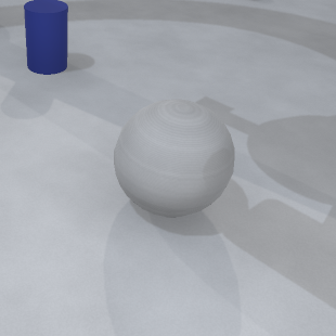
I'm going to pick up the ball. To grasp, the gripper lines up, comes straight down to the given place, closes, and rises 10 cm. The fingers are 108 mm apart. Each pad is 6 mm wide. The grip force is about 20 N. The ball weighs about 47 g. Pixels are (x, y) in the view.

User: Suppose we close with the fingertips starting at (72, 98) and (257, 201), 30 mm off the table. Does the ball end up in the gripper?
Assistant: Yes.
